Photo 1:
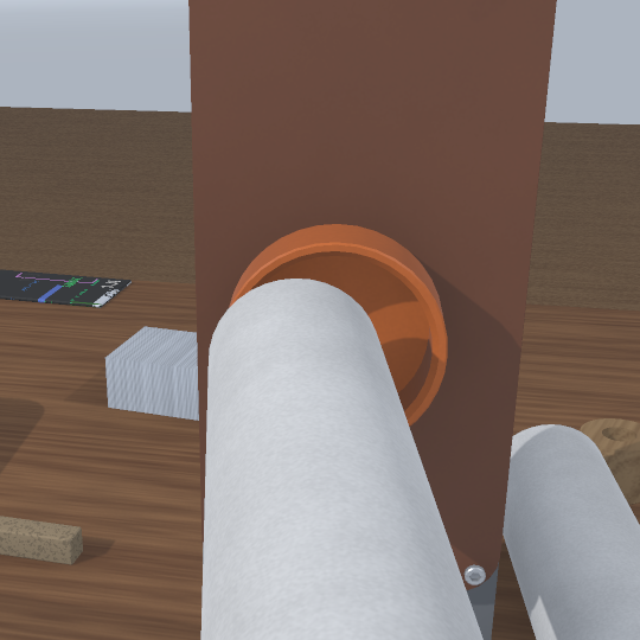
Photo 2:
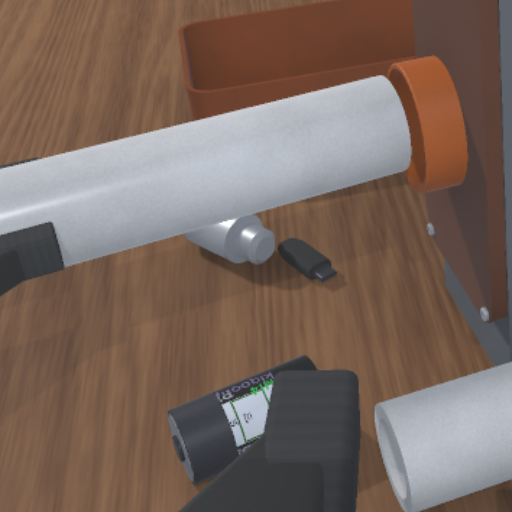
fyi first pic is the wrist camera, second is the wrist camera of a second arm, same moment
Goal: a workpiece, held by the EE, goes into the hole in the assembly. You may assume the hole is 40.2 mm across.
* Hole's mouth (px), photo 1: (333, 353)
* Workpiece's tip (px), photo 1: (294, 360)
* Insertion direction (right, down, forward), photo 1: [0.10, -0.42, 0.90]
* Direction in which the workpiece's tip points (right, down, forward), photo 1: [0.00, -0.43, 0.91]
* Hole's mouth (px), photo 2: (405, 128)
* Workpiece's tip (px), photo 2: (391, 123)
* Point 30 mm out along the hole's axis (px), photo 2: (321, 146)
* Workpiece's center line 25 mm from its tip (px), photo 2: (324, 140)
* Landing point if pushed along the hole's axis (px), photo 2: (399, 121)
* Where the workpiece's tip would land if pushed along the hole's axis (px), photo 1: (295, 355)

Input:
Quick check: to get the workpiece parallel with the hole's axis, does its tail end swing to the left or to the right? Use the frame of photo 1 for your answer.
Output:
Left

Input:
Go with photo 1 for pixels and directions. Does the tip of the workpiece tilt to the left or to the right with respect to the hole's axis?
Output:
Left

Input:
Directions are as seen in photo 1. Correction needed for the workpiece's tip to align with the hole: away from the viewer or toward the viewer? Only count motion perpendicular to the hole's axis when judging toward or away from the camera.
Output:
Toward

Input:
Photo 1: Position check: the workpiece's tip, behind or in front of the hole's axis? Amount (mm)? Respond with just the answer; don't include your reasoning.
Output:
1.3 mm behind

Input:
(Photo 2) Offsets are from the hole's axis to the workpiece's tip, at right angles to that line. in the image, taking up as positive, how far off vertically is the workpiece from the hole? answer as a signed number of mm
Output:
+3.0 mm

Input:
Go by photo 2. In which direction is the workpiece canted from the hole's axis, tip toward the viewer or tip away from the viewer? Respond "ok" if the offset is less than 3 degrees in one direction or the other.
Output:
Away

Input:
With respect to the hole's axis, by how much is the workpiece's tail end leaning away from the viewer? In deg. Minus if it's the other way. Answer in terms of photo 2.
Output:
-5.3
